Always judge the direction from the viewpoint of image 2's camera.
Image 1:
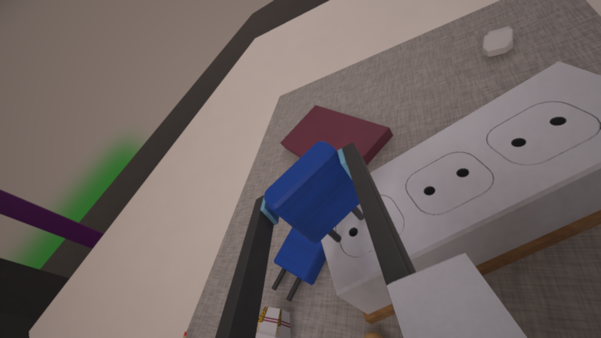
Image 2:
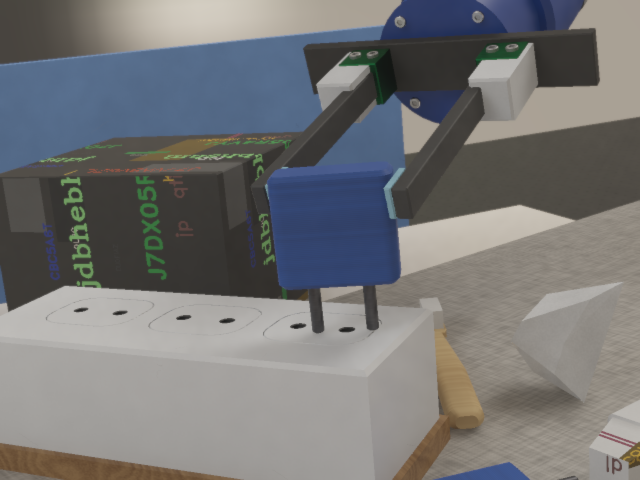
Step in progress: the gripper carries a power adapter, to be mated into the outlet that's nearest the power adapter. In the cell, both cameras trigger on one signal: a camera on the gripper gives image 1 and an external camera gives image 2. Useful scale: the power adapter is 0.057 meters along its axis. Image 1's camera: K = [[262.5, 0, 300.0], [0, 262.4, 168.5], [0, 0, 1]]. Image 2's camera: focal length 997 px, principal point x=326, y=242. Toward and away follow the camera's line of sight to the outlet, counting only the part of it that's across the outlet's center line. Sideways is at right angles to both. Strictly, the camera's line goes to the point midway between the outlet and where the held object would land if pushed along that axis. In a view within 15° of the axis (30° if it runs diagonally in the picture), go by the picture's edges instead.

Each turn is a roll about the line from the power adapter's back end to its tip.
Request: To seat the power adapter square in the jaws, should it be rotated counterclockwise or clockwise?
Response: Clockwise
